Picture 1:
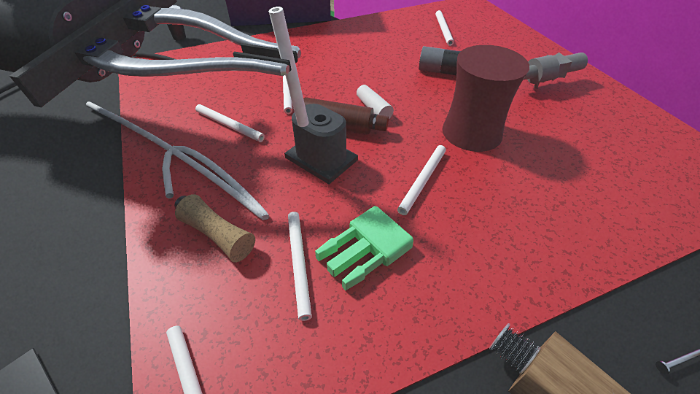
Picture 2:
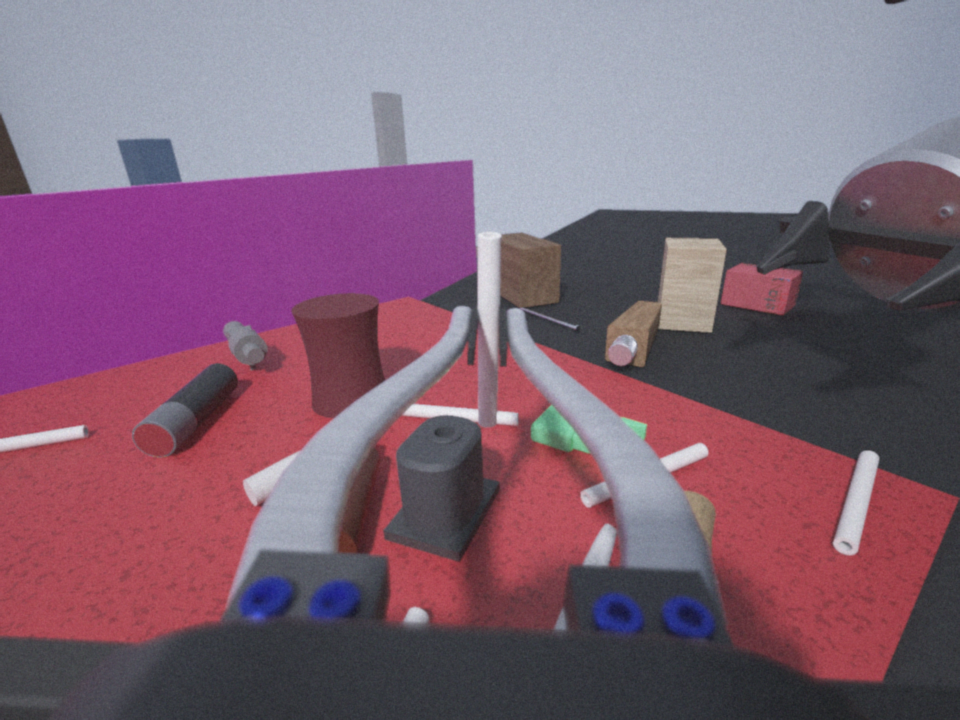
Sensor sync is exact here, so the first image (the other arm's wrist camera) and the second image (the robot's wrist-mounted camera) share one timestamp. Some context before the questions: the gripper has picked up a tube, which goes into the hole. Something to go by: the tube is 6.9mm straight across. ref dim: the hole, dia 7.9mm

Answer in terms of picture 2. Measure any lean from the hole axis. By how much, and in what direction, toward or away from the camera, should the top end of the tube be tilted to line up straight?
6° away from the camera
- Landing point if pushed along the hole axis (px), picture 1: (304, 132)

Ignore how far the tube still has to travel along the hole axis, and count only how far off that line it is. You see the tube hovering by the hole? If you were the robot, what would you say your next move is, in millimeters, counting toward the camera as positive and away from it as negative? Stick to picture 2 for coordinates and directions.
-6 mm

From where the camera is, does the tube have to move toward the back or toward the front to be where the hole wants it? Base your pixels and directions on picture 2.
back
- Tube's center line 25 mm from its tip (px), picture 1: (294, 88)
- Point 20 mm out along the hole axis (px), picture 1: (318, 91)

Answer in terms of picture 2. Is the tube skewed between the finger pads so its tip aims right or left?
Right
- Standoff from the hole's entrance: 7 mm
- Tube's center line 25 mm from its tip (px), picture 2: (488, 363)
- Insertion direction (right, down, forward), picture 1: [0.00, 0.67, 0.74]
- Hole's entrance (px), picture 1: (320, 118)
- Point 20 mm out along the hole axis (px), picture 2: (441, 385)
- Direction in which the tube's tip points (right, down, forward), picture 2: [0.00, 0.87, 0.50]
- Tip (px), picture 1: (303, 123)
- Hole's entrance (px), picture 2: (444, 431)

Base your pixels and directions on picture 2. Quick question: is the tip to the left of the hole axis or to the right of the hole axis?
Right

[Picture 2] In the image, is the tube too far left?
No
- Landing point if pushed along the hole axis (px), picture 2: (488, 437)
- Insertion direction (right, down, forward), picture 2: [0.03, 0.91, 0.41]
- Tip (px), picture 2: (487, 421)
